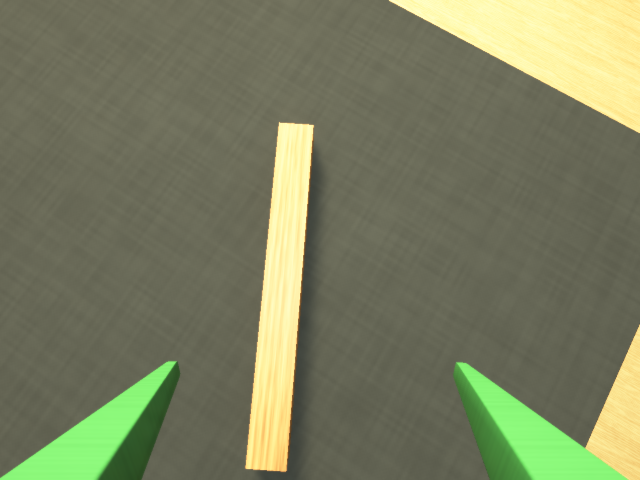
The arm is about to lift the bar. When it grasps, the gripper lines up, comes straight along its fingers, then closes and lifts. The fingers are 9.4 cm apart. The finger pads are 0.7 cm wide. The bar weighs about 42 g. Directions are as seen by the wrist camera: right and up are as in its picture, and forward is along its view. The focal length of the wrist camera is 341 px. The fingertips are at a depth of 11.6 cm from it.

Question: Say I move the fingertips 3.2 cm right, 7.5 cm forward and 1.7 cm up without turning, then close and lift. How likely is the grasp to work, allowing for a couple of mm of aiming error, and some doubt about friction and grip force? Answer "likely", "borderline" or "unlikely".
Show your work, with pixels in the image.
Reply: Open fingertips: (290, 287) and (458, 288)
Their height above the table: 0.8 cm
Way in: a finger hits the bar at (283, 309).
Answer: unlikely

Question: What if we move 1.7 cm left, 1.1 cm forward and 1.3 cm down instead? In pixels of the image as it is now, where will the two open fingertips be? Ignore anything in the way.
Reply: (146, 390) and (398, 391)

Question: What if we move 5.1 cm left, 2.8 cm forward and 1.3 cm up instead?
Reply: (85, 312) and (307, 313)

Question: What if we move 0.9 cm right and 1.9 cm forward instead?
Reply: (221, 349) and (458, 350)

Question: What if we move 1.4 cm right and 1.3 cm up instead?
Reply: (220, 328) and (495, 329)

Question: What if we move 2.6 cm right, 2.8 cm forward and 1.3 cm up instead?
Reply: (268, 312) and (490, 313)

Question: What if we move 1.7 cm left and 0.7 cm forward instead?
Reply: (140, 360) and (400, 361)

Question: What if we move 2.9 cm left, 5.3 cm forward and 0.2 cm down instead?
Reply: (166, 330) and (355, 331)

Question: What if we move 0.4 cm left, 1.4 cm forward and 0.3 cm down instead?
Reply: (182, 360) and (428, 361)
